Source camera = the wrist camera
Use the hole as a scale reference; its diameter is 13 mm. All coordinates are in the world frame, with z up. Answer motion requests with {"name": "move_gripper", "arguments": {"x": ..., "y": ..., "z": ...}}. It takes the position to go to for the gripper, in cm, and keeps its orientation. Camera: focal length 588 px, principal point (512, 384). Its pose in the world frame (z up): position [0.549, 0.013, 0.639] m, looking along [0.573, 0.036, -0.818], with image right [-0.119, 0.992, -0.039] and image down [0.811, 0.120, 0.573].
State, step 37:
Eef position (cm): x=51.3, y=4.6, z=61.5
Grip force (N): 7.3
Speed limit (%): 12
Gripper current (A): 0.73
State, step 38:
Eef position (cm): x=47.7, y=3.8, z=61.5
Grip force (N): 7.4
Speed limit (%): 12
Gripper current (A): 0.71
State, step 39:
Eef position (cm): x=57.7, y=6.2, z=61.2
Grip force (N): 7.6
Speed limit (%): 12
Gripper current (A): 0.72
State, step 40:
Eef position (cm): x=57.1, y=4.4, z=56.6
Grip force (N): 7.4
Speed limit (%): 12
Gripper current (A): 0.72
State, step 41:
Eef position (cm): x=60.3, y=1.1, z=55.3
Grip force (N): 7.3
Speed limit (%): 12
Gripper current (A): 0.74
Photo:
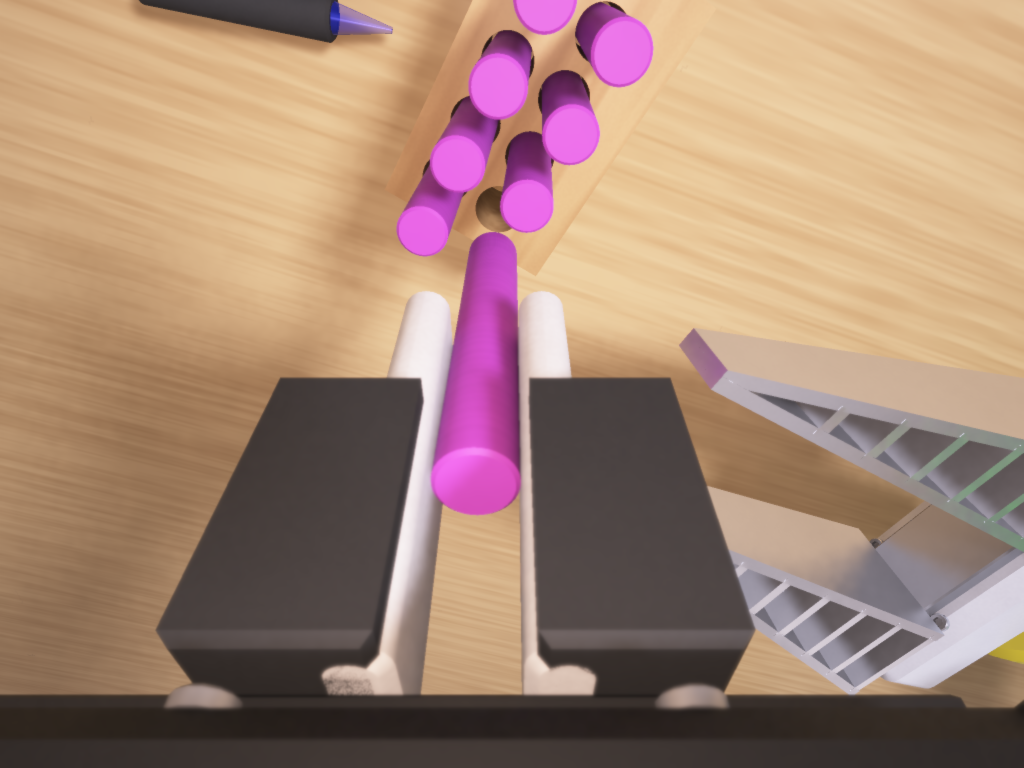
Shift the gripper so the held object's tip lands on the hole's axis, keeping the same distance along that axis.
{"name": "move_gripper", "arguments": {"x": 60.3, "y": 1.1, "z": 55.3}}
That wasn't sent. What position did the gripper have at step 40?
x=57.1, y=4.4, z=56.6
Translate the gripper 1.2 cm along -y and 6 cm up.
{"name": "move_gripper", "arguments": {"x": 60.3, "y": -0.1, "z": 61.3}}
